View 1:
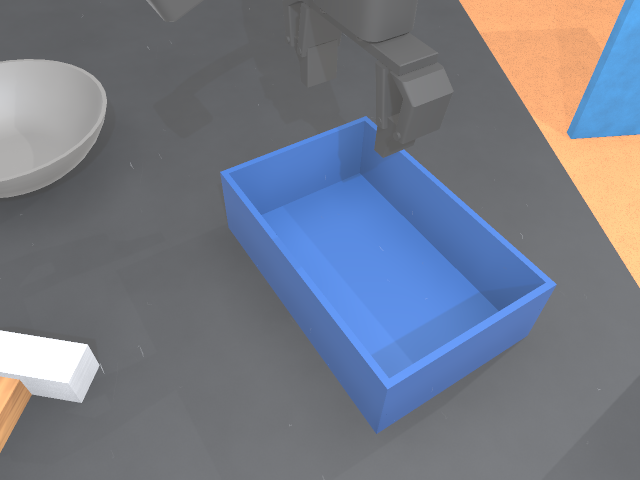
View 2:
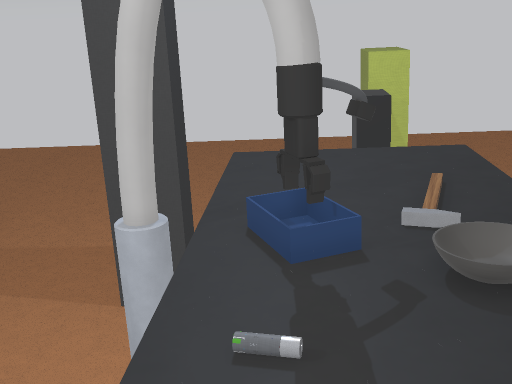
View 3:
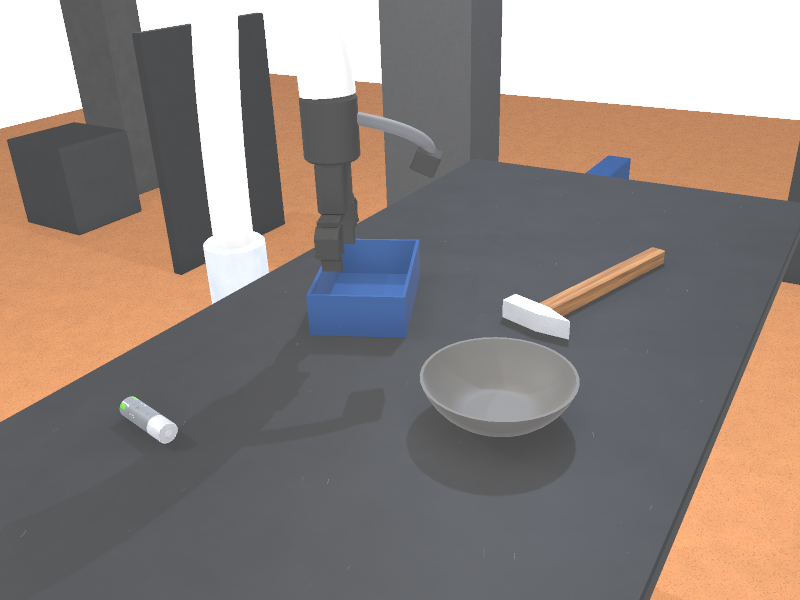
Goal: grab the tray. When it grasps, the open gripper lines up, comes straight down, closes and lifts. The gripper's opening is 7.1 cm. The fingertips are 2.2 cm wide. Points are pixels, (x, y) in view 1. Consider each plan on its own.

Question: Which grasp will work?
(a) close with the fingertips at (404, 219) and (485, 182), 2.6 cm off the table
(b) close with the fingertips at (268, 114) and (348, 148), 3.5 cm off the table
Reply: (a)

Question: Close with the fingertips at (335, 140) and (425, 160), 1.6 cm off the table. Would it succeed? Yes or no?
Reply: No

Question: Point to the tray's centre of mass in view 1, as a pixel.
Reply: (369, 259)

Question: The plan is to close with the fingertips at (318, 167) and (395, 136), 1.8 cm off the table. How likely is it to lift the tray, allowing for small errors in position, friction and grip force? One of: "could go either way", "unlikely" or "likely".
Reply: unlikely

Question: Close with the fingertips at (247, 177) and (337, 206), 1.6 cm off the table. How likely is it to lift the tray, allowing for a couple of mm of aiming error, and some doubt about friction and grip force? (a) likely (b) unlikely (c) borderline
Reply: a
